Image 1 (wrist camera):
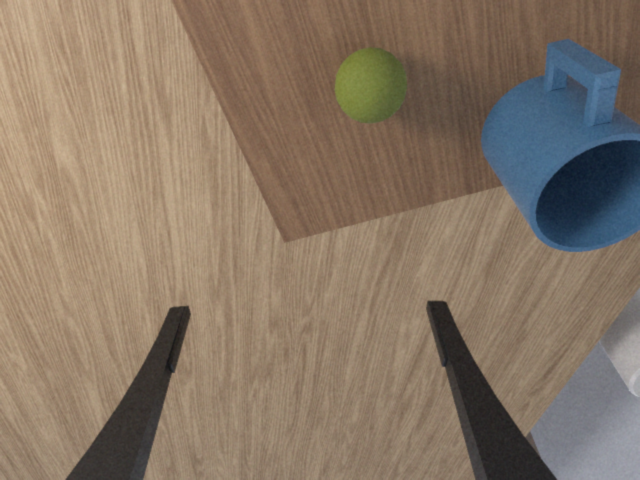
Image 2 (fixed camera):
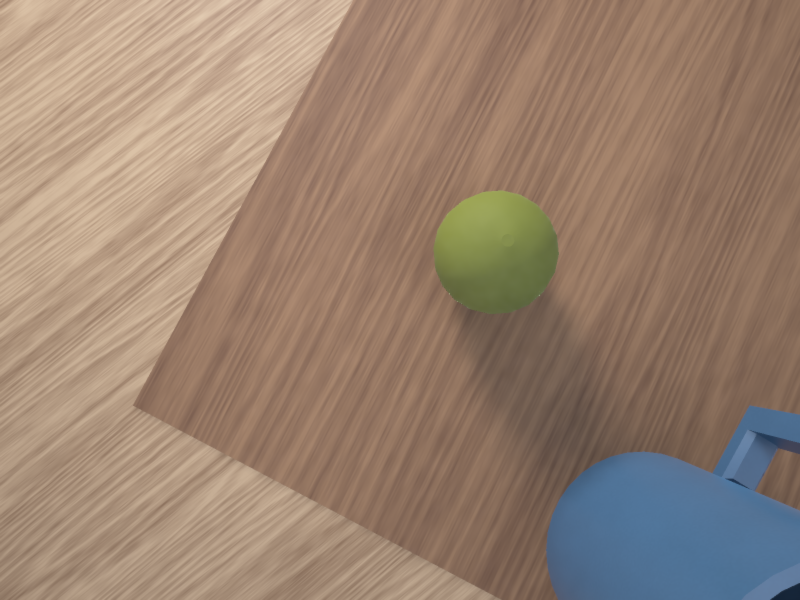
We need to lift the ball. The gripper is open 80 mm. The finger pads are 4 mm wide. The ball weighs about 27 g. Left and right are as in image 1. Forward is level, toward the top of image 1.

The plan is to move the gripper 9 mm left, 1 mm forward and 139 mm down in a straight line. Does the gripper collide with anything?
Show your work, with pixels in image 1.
Path of the gripper's tip: (308, 306) to (293, 129)
Height above the table: 194 mm to 54 mm
Nothing is in the way.
Answer: No.
